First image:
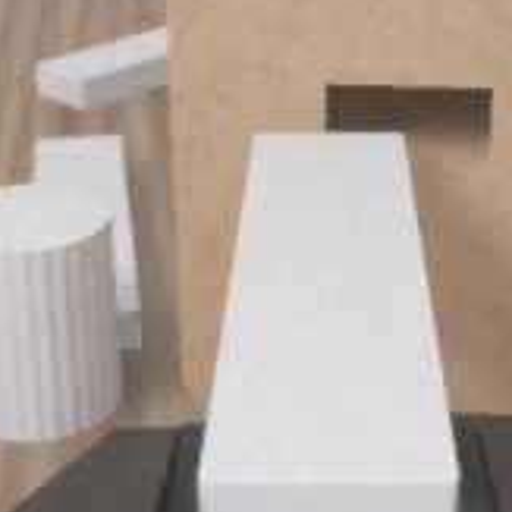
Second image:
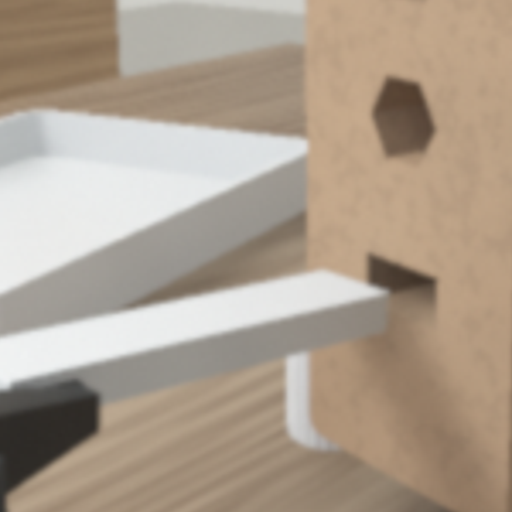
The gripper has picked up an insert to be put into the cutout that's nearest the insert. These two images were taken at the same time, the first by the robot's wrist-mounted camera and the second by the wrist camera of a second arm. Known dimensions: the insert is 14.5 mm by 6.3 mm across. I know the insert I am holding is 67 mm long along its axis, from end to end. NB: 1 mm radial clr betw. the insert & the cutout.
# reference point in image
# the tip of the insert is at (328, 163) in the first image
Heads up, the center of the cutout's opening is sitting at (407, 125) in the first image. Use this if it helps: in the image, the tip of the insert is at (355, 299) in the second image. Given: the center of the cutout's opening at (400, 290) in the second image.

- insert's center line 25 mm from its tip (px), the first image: (328, 255)
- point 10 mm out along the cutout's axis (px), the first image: (403, 163)
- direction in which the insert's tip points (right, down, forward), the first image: [0.00, -0.28, 0.96]
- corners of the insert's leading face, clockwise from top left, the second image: (325, 269), (389, 292), (387, 331), (323, 307)
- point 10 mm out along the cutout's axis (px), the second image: (350, 304)
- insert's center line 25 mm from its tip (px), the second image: (234, 328)
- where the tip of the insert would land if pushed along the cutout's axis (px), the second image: (369, 296)
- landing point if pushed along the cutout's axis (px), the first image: (331, 152)
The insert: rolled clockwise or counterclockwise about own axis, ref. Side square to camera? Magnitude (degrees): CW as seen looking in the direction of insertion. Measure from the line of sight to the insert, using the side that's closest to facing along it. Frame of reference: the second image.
24 degrees clockwise
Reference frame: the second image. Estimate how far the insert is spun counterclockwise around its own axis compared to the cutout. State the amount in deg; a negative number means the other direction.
0
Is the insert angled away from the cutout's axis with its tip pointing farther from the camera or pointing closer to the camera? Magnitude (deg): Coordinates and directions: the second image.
6 degrees farther
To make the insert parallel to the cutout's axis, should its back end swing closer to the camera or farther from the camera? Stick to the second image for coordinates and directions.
farther
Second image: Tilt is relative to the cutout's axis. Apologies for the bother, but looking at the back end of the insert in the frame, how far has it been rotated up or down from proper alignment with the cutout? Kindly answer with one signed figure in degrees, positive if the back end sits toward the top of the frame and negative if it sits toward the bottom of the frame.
+2°
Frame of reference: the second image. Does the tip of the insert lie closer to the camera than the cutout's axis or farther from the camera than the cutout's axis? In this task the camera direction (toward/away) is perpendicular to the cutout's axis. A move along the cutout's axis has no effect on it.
farther
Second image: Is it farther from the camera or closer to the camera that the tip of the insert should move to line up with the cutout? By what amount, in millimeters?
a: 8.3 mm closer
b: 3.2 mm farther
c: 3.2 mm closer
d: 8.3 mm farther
a
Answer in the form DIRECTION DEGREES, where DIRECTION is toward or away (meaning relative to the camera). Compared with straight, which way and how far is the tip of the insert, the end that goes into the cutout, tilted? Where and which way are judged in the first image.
away 5
